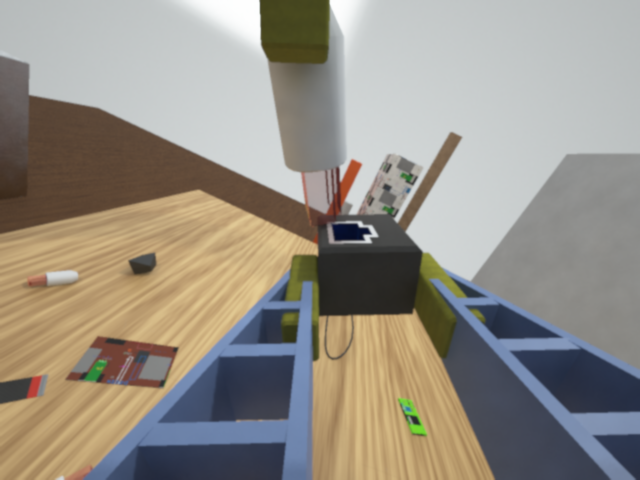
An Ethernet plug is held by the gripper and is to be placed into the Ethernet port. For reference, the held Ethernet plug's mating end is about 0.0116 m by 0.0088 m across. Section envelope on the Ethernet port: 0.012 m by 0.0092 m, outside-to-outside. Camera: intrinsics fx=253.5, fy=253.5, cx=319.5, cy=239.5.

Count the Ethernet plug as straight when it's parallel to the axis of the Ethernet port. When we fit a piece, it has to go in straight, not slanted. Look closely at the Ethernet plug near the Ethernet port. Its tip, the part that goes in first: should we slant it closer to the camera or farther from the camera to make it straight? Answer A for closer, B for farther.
A

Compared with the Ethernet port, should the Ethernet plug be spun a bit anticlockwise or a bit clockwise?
clockwise

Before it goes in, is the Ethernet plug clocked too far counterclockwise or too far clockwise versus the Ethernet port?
counterclockwise

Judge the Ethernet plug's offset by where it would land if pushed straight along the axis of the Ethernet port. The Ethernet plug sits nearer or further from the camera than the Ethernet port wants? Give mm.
Further, 8.9 mm.

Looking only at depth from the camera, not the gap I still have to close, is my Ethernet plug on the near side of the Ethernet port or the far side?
It's on the far side.
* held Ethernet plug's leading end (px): (319, 214)
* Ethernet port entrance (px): (346, 231)
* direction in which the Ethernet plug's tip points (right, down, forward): [0.08, 0.81, 0.58]
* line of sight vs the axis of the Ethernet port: 69°
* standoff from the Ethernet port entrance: 1.6 mm
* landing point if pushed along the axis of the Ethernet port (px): (319, 219)
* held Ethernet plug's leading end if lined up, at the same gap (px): (347, 225)
